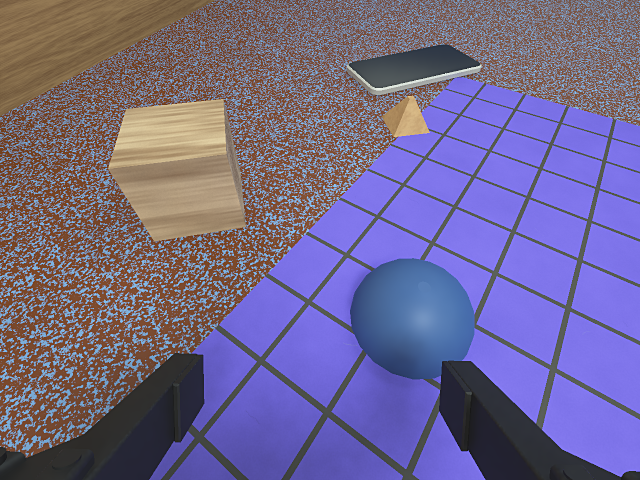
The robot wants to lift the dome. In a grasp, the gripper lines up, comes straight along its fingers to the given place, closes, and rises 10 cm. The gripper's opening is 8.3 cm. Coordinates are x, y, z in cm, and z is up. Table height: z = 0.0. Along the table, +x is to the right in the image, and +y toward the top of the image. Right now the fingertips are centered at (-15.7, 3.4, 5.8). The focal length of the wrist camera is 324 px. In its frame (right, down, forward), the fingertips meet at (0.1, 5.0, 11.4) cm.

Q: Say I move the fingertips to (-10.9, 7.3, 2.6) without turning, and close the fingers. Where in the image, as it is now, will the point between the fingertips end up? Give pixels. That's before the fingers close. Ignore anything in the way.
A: (416, 318)

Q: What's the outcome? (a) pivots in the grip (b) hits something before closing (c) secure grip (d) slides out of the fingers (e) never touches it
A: d

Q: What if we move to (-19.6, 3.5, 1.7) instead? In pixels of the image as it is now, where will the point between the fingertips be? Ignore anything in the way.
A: (234, 405)

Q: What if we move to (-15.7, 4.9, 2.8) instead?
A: (321, 365)

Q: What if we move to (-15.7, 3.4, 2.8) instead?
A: (321, 402)

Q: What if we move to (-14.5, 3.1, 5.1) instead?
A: (355, 394)
